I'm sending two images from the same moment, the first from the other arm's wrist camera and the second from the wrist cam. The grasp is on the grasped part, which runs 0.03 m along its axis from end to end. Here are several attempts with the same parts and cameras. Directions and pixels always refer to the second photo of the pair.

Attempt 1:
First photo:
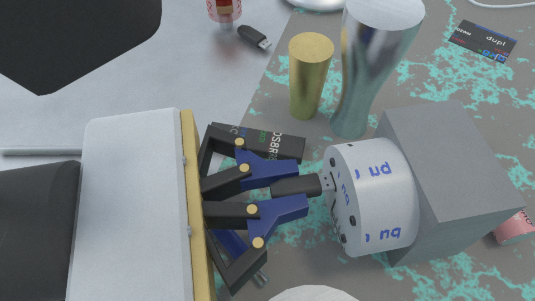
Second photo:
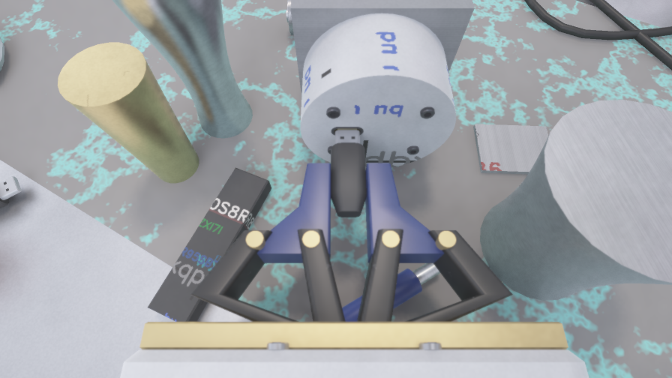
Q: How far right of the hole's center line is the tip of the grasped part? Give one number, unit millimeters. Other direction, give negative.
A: 0.0

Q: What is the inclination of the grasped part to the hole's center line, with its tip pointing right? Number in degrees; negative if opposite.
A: 0.0

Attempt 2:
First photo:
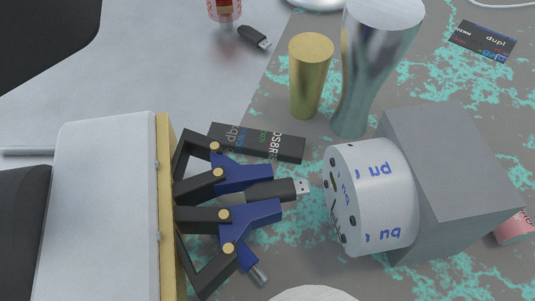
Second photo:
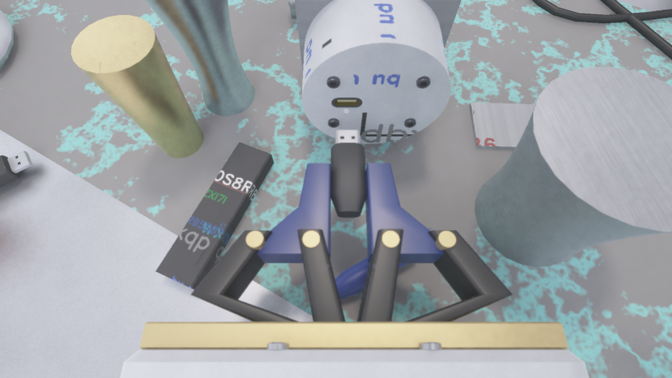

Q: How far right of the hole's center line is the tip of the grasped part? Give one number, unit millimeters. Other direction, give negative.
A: 0.0

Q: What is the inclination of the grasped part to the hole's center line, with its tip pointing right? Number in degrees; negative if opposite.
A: 0.0

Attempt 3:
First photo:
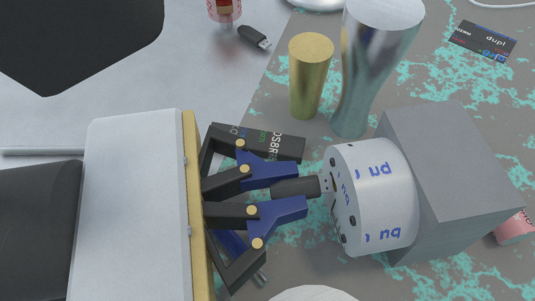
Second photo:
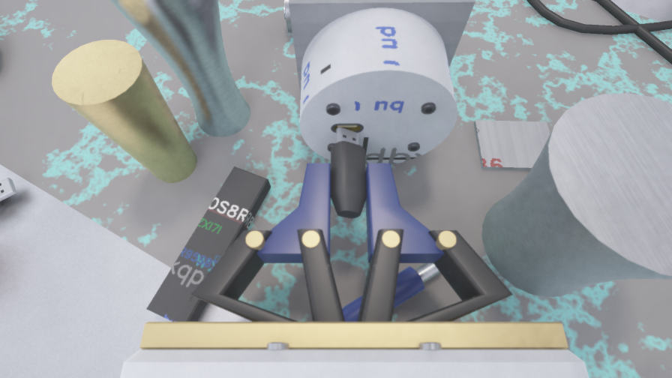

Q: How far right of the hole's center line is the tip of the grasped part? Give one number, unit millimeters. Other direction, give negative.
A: 0.0

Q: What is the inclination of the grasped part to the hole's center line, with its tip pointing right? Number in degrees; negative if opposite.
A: 0.7

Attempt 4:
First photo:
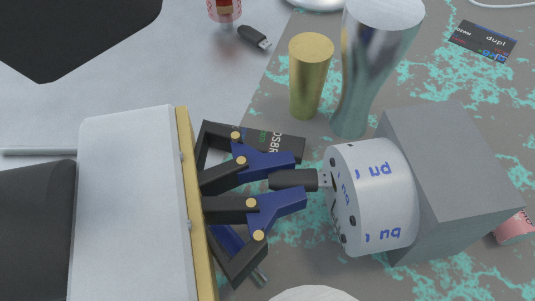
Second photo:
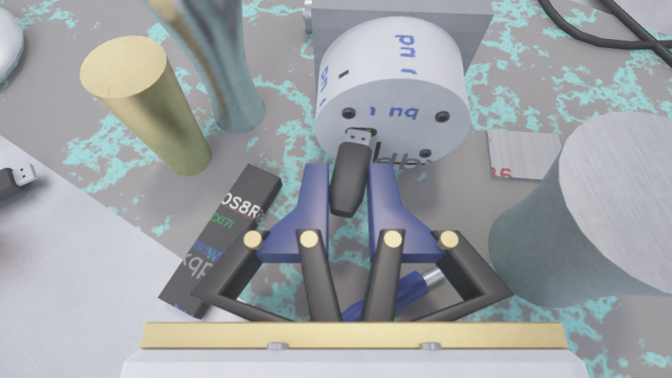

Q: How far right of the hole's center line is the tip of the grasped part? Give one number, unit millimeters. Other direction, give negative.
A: -0.6

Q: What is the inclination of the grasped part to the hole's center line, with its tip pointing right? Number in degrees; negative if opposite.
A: 9.6

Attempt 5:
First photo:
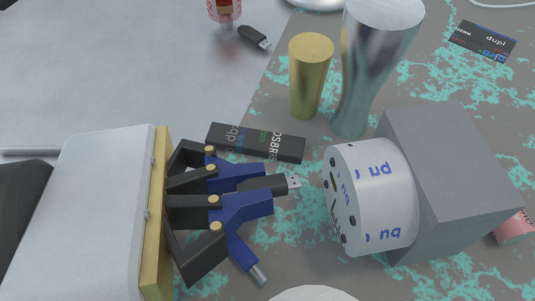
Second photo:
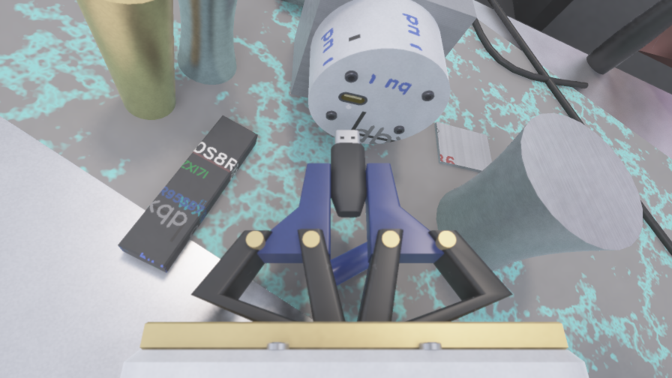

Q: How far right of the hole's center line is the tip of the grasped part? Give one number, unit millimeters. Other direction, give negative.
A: -2.3

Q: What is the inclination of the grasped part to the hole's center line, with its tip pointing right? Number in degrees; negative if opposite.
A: -0.3
